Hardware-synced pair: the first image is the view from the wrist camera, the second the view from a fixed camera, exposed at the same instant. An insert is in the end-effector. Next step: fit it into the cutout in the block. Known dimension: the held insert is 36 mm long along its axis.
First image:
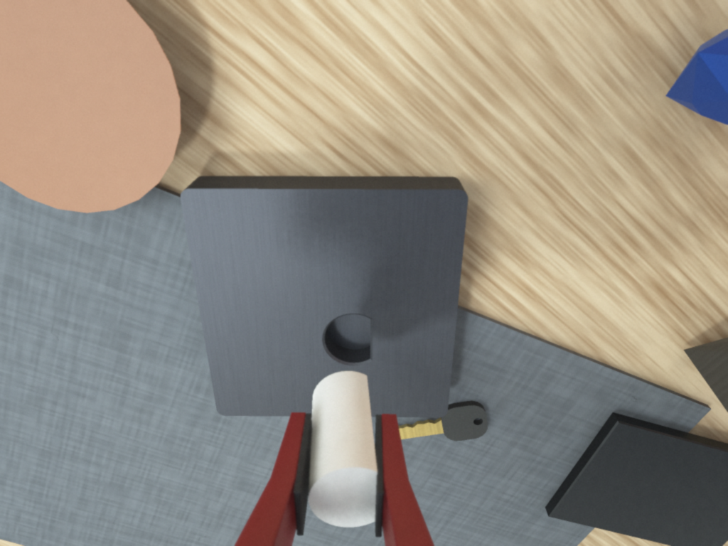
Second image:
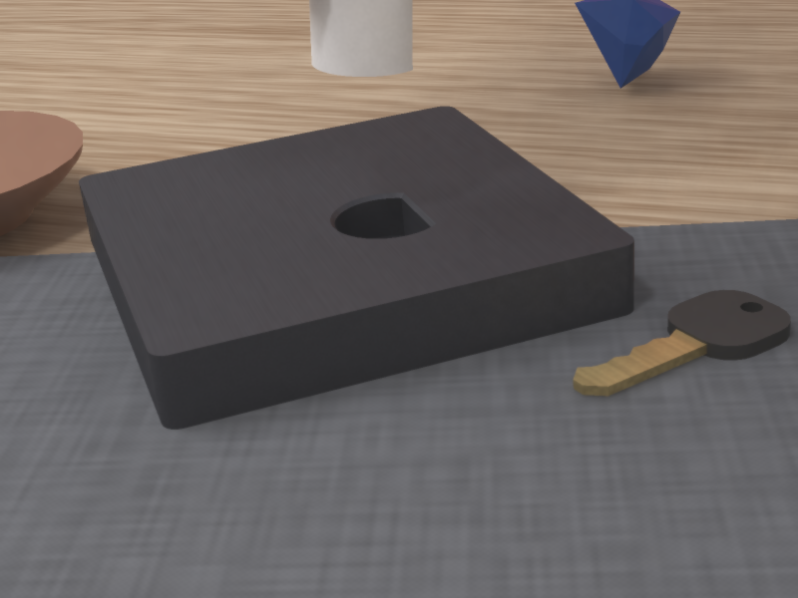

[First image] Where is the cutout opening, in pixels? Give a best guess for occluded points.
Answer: [353, 340]
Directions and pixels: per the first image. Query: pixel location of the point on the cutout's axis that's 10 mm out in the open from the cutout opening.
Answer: [352, 357]
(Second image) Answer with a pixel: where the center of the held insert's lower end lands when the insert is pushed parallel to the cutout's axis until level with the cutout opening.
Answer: [381, 215]
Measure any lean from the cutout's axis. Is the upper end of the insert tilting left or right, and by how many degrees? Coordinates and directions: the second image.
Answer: Right, 4 degrees
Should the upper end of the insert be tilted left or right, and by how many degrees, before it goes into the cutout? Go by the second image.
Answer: Left, 4 degrees
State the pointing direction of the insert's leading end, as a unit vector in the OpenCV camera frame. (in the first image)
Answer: [-0.06, -0.45, 0.89]
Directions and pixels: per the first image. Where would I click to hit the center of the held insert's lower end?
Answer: [347, 398]
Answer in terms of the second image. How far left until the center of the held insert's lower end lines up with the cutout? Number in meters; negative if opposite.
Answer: -0.0011
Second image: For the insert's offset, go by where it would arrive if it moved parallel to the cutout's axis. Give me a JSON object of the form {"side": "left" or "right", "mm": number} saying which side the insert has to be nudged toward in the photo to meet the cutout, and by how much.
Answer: {"side": "right", "mm": 1.1}
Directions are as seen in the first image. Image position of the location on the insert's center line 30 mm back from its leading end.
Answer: [350, 478]
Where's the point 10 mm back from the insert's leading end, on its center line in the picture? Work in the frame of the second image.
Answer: [366, 8]
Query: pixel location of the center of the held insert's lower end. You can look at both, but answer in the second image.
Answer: [367, 61]
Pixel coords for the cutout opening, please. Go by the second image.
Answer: [387, 214]
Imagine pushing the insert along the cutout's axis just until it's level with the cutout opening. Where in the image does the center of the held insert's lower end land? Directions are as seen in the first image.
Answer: [350, 339]
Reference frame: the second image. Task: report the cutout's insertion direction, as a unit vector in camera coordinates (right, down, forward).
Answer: [0.08, 0.89, 0.45]
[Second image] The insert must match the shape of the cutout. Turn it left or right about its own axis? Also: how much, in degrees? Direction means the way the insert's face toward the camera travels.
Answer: Right, 1 degree
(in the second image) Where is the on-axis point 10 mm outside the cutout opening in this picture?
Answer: [382, 167]
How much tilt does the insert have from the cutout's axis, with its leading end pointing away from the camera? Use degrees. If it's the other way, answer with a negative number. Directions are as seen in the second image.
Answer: -1
